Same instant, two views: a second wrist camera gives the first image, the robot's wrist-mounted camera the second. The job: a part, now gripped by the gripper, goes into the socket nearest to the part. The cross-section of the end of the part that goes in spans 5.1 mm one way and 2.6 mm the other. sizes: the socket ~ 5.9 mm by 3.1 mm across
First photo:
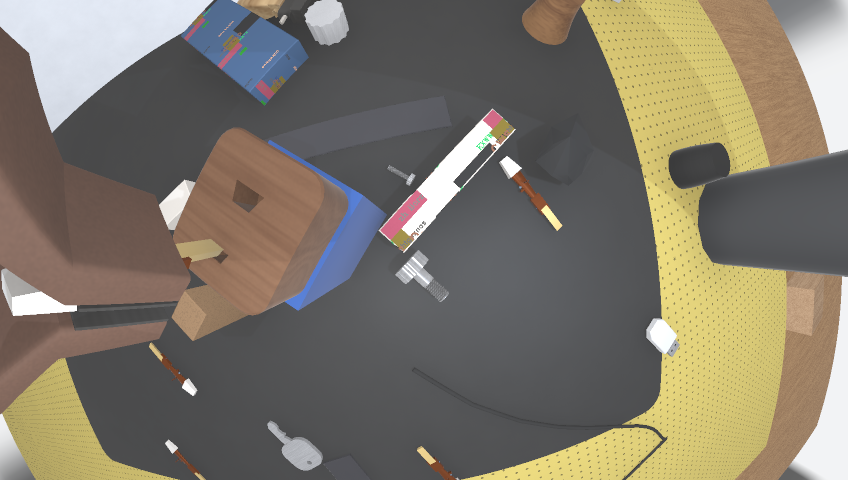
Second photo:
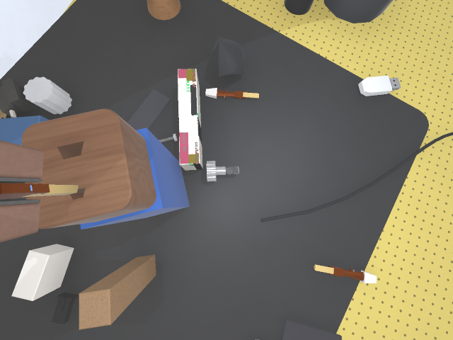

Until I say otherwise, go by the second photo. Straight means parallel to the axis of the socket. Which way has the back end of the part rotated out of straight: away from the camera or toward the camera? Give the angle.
Toward the camera, 2°
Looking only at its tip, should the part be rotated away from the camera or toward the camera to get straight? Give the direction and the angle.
Toward the camera, 2°
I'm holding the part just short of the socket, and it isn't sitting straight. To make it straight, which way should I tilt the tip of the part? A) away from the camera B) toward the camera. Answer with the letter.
B
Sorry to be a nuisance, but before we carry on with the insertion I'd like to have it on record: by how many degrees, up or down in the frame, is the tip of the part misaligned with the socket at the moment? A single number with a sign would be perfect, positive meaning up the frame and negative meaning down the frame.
+5°
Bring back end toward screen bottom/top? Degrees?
Toward screen top, 5°
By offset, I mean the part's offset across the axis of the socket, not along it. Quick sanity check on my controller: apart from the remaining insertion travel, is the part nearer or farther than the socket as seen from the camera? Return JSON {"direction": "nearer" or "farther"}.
{"direction": "farther"}
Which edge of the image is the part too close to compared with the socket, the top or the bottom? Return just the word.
top
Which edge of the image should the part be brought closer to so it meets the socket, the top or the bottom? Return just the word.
bottom
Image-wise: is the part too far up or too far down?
Too far up
